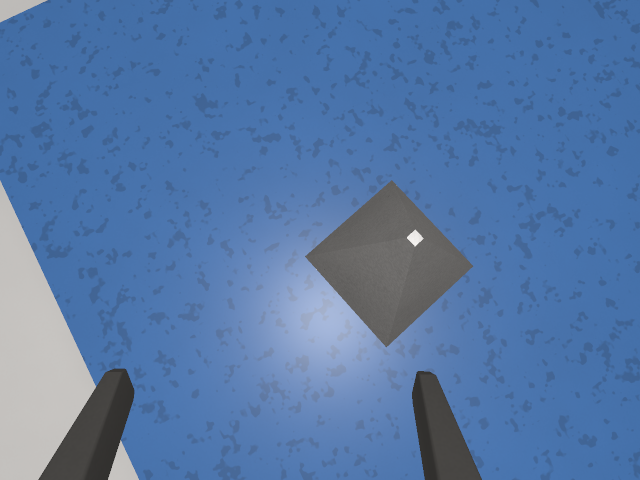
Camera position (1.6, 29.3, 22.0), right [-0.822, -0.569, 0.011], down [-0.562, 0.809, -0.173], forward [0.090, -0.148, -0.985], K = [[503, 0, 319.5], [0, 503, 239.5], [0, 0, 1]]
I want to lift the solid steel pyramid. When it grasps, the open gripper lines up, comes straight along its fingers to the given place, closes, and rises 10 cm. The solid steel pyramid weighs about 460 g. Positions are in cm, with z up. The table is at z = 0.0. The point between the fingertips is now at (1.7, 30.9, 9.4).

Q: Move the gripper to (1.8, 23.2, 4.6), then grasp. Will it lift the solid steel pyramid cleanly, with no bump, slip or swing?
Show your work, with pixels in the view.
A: Open fingertips: (312, 182) and (503, 184)
Their height above the table: 4.6 cm
Way in: clear.
The fingers overlap it by 2.5 cm from their tips.
They meet a corner or a slope.
That's too steep for friction to hold.
Answer: No.
